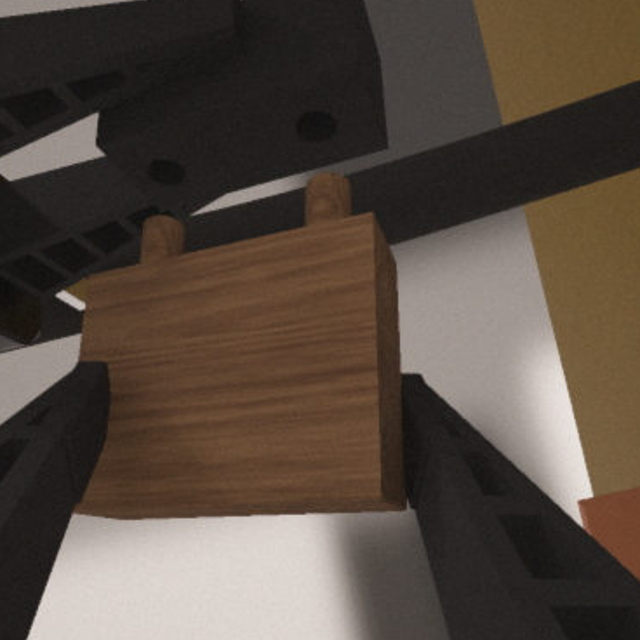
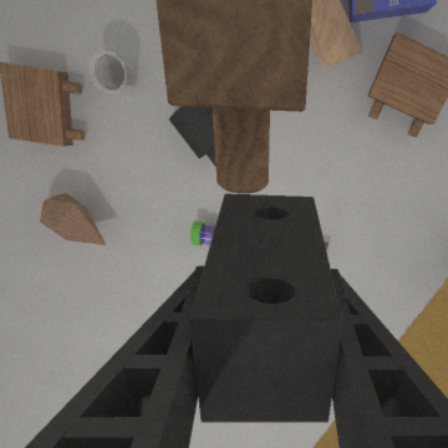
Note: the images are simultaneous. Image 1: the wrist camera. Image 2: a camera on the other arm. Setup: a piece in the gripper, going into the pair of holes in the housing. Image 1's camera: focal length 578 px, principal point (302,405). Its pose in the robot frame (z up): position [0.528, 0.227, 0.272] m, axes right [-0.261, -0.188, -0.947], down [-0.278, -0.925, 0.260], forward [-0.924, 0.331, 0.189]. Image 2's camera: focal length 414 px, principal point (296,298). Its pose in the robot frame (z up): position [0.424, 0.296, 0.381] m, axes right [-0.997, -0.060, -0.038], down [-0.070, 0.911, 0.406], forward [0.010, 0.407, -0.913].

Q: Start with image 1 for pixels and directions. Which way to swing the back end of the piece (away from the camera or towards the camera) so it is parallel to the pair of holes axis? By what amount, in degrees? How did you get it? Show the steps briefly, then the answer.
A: If it were straight, the piece would be seen about 54° from end-on
It's seen about 55° from end-on
Its back end leans 55 - 54 = 1° away from the camera, so its leading end points towards the camera
Answer: Towards, 1 degree

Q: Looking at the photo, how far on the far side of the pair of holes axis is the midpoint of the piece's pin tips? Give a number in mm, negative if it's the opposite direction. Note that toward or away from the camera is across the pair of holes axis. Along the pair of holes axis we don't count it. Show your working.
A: Image 1: leading end at (241,206), pair of holes at (238,152)
Image 2: leading end at (246,151), pair of holes at (271,243)
Let g be the gap along the axis, d the offset away from image 1's camera, and s the offset to the right in image 1
s ≈ 0.7 mm
In image 1 it looks 9.6 mm out along the axis: 0.76 g + 0.65 d = 9.6
In image 2 it looks 17.9 mm out along the axis: 0.9 g - 0.19 d + 0.4 s = 17.9
Solving: g = 18.2 mm, d = -6.5 mm
Answer: -6.5

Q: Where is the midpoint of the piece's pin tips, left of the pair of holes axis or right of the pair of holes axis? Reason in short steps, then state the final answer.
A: Leading end at (241,206), pair of holes at (238,152)
Gap along the axis ≈ 18.2 mm
Pushed straight in, it lands at (241,130)
Its miss has a component of 3.6 px right
Scale that way ≈ 4.77 px/mm
Offset = 3.6 / 4.77 = 0.8 mm
Answer: Right

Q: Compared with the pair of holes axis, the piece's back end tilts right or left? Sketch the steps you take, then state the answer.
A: Leading end at (241,206)
50 mm back along its center line: (230,456)
If it were straight, that would be at (240,455)
The difference has a component of 10.1 px left
At about 5.86 px/mm, that's 10.1 / 5.86 = 1.7 mm
Its back end leans asin(1.7 / 50) = 2° that way, so its leading end points right
Answer: Left

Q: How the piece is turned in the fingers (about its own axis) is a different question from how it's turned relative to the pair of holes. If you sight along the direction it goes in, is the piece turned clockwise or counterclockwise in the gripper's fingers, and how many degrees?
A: Counterclockwise, 27 degrees

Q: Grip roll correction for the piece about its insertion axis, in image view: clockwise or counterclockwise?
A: clockwise

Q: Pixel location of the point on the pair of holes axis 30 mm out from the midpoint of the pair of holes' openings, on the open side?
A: (237,276)

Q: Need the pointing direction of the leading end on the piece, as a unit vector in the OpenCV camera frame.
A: [0.01, -0.96, 0.28]

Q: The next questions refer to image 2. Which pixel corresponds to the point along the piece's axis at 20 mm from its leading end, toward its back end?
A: (244,31)

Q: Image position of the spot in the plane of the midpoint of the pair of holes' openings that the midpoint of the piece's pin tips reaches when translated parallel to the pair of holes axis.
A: (247,235)
